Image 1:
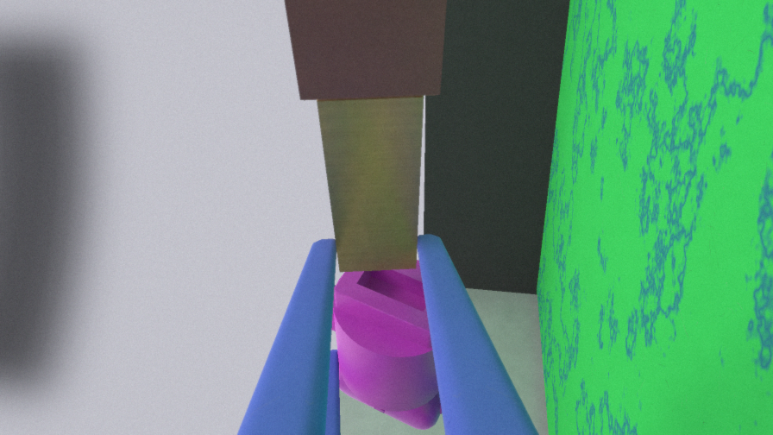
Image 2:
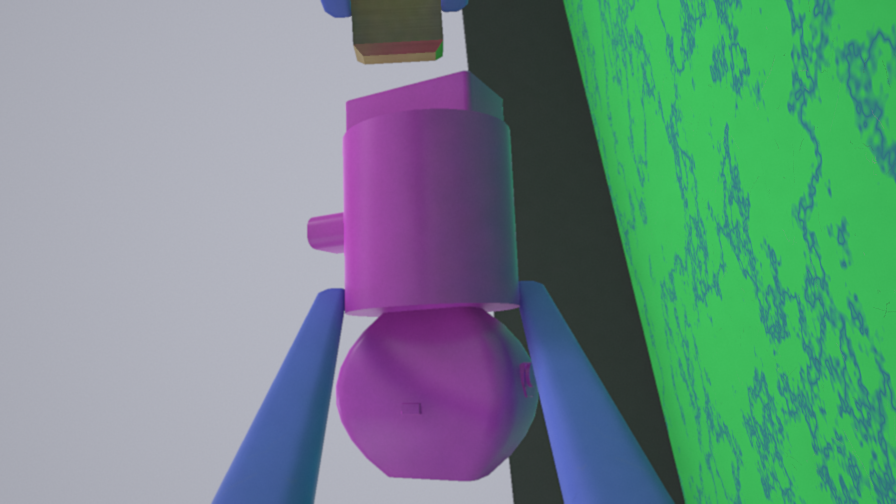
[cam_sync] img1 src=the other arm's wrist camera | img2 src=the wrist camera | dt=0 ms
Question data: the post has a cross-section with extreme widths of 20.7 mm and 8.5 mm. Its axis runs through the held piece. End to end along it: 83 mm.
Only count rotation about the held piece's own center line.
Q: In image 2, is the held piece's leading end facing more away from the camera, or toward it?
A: Away

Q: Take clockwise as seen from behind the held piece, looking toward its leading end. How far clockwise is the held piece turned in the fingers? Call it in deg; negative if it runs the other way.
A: -29
